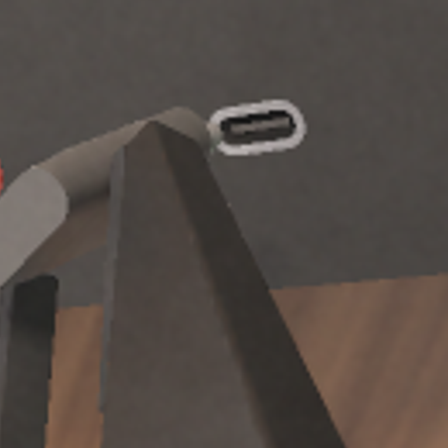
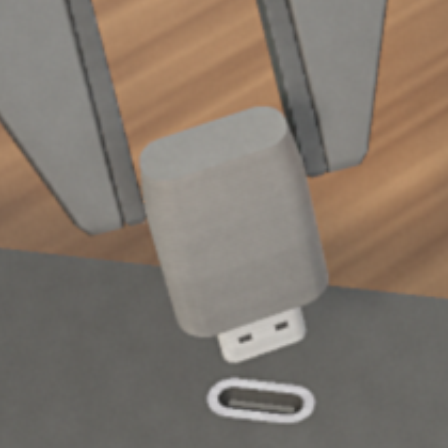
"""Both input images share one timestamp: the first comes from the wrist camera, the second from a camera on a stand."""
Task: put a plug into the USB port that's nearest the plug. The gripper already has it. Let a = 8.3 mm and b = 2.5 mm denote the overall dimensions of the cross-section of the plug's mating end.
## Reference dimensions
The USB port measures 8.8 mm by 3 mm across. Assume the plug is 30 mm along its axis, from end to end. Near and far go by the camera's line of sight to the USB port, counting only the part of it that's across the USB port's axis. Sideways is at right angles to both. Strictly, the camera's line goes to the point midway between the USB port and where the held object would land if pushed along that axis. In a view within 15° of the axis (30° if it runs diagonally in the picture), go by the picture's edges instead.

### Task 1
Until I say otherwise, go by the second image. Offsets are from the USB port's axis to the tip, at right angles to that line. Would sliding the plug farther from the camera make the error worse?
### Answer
No
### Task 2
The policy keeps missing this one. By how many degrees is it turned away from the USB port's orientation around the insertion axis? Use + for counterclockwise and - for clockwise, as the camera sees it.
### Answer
30°
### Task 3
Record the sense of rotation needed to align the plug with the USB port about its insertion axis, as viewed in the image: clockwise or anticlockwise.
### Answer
clockwise
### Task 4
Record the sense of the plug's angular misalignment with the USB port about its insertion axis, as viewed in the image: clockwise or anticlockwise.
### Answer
anticlockwise
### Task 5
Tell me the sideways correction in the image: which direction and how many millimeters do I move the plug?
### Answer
Left, 1 mm
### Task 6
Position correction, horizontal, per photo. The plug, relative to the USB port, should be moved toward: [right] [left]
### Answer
Left
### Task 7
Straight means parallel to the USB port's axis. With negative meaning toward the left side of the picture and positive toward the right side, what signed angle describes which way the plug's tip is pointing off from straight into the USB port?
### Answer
+5°
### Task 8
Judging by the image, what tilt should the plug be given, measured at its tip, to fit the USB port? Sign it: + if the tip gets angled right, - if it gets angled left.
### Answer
-5°
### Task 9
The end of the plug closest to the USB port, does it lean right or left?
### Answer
It leans right.
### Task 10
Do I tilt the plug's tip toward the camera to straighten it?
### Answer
Yes.
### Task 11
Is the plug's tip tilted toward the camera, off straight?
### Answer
No.
